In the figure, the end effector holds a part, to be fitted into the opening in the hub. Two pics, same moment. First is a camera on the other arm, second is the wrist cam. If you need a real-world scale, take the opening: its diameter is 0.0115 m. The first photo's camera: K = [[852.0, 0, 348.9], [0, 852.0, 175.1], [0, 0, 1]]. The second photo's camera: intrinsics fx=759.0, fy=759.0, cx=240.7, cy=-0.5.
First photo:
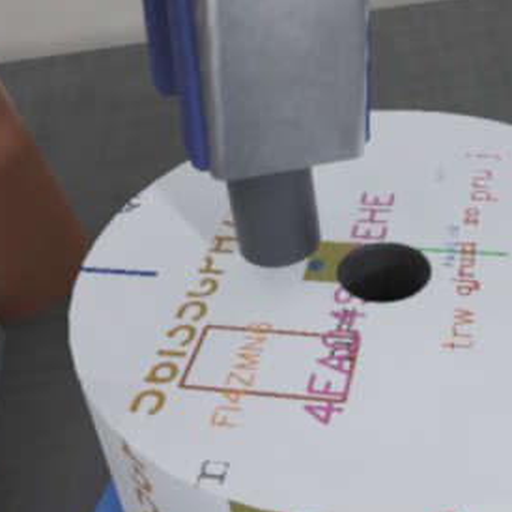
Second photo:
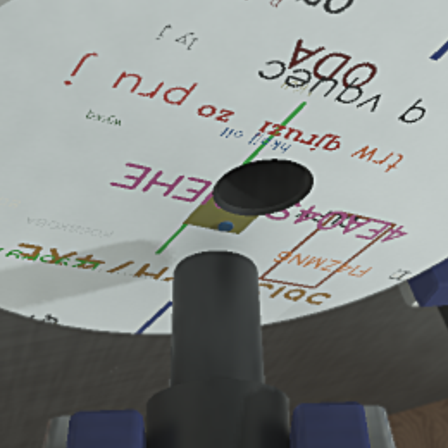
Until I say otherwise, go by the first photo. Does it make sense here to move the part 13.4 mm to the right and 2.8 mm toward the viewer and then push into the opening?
Not yet. Swing the part's back end 4.9° toward the viewer, pivoting on its leading end. Then make that move, and slide it straight in.
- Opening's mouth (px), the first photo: x=384, y=271
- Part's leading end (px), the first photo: x=280, y=245
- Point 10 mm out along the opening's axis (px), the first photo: x=380, y=210
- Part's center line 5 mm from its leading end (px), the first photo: x=275, y=213
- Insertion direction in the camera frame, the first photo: [0.07, 0.83, 0.55]
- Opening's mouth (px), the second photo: x=263, y=188
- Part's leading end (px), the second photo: x=215, y=270
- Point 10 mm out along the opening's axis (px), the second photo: x=276, y=263
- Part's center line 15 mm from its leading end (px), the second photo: x=217, y=392
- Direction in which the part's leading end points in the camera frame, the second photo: [-0.04, -0.70, 0.71]
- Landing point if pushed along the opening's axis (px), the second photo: x=212, y=242
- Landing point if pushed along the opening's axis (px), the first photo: x=283, y=267
